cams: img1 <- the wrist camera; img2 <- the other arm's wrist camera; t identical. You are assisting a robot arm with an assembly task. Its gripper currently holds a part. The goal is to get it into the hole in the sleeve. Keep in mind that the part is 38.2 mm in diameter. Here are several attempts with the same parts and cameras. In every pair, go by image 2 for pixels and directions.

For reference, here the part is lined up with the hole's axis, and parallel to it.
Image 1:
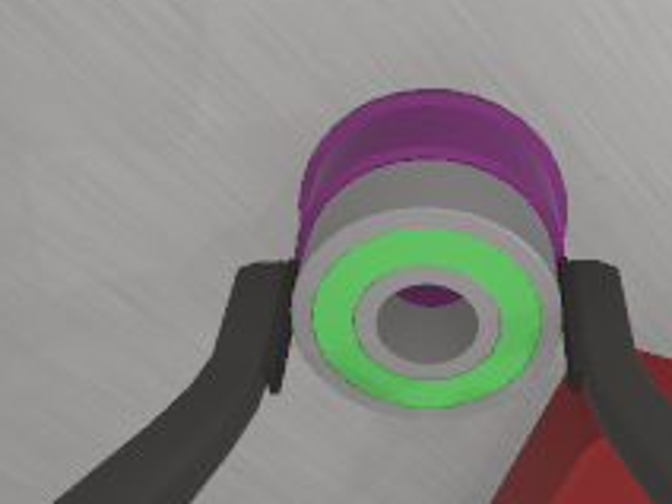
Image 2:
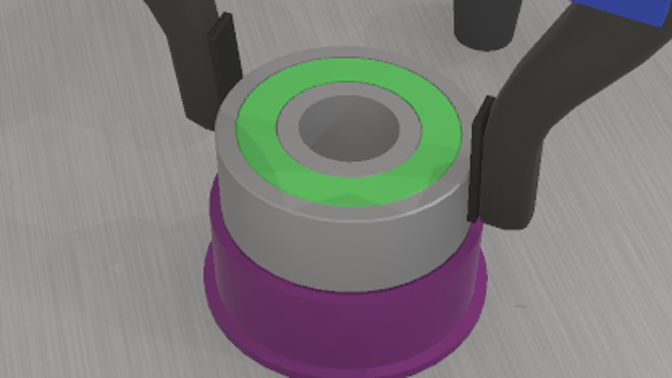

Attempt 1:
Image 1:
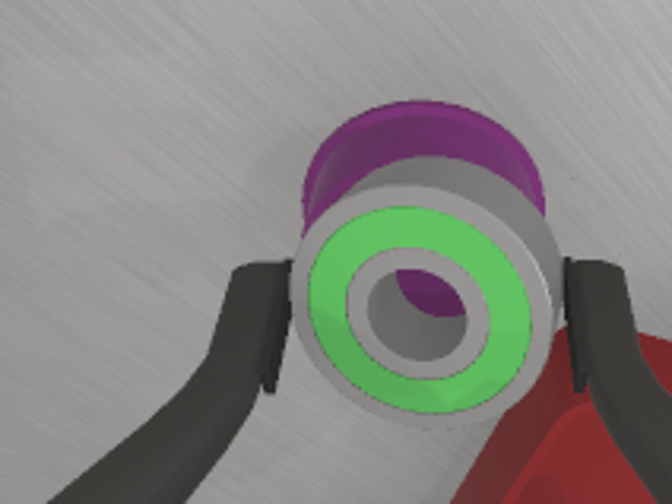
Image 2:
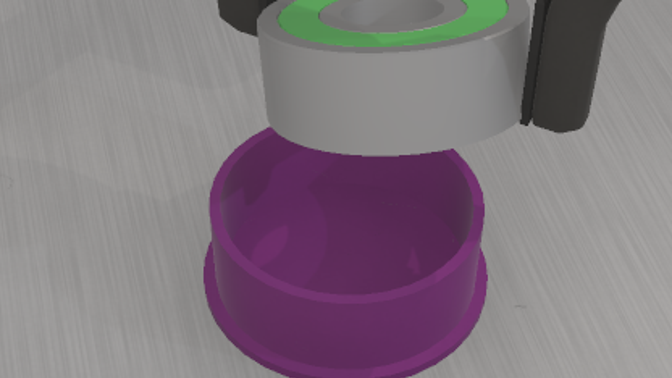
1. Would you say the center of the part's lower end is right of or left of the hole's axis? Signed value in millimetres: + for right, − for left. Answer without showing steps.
6.9
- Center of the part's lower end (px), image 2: [397, 105]
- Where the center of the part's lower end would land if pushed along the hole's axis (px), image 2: [393, 176]
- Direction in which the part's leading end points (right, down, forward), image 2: [0.05, 0.81, 0.58]
